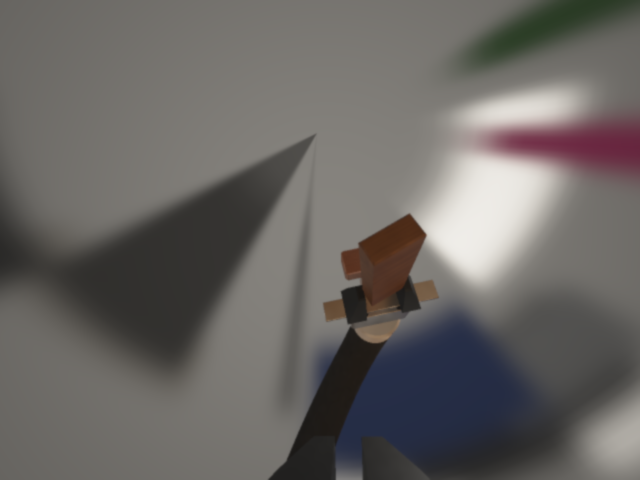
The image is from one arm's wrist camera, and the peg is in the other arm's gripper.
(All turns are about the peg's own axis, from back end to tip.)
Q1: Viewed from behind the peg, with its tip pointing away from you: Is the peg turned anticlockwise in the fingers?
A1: No
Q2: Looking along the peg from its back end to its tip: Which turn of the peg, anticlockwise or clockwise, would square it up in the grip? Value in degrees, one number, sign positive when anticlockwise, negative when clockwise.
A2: +18
